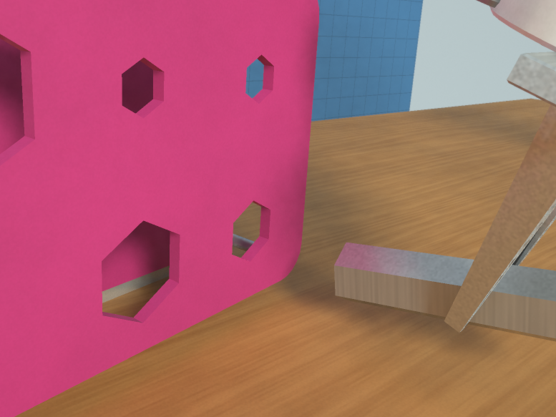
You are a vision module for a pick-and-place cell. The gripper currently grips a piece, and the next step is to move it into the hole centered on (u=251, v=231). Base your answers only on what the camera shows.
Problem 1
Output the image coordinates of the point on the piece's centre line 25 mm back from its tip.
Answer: x=417, y=283
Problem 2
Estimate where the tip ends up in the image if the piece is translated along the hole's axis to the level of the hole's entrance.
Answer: x=276, y=245
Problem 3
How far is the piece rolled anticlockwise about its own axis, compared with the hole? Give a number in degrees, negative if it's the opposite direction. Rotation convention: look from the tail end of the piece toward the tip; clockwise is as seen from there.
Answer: 0
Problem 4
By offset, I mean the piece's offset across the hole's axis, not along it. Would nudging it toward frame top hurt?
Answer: No
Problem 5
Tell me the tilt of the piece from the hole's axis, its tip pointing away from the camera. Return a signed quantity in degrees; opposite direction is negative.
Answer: 0
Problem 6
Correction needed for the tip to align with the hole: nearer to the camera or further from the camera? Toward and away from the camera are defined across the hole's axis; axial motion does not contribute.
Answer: Nearer
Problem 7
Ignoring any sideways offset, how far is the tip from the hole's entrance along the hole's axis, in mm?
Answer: 30.9 mm
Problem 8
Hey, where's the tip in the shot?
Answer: x=347, y=271
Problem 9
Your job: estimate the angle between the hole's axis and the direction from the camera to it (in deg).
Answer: 54
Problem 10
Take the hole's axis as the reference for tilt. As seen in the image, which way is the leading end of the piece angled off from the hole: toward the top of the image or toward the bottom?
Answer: bottom
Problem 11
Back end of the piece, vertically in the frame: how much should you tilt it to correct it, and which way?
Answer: 10°, down
